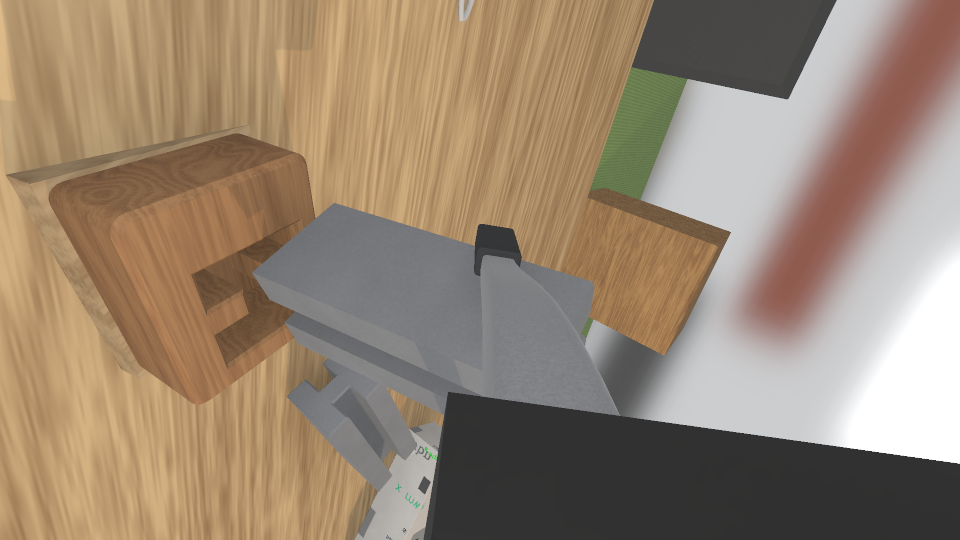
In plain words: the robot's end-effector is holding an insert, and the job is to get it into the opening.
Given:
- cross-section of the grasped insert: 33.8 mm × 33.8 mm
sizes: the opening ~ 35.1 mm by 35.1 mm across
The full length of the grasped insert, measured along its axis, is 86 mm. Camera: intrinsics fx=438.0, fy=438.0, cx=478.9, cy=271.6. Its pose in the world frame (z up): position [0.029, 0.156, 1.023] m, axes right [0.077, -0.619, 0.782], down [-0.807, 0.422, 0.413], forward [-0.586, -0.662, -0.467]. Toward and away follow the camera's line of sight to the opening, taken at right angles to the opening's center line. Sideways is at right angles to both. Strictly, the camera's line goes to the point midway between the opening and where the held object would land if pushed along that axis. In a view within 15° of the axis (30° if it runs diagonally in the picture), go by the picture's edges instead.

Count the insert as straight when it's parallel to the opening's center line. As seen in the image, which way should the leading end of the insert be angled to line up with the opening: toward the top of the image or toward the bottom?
top

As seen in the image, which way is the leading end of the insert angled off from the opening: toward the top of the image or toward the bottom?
bottom

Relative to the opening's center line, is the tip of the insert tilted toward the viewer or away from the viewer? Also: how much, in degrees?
away, 2.0 deg

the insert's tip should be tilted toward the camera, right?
yes

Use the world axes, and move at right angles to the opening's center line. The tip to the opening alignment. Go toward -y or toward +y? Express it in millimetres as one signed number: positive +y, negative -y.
+11.8

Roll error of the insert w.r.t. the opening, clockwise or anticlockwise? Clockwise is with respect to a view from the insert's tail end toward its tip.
anticlockwise

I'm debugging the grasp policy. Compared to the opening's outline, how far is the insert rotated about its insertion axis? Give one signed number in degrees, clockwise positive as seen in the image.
-13.0°

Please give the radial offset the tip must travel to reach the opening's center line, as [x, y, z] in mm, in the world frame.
[-4.5, 11.8, 1.8]

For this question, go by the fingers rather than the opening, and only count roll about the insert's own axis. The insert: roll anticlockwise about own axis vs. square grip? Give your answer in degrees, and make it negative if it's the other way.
+29.7

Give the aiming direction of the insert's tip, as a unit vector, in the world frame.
[-0.06, 0.17, -0.98]

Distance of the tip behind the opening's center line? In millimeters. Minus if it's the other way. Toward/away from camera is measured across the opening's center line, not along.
+3.8

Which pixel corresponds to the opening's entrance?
x=265, y=292

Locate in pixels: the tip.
x=314, y=273

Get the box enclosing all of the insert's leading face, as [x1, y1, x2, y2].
[253, 212, 358, 332]

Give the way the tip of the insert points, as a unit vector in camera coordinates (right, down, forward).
[-0.88, -0.29, 0.38]

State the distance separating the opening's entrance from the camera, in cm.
15.5 cm

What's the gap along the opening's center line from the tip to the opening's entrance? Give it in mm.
9.6 mm

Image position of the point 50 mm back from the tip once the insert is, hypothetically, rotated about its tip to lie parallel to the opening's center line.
x=443, y=334

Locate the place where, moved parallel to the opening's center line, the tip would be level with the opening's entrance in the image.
x=292, y=263

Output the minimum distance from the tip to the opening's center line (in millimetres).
12.8 mm
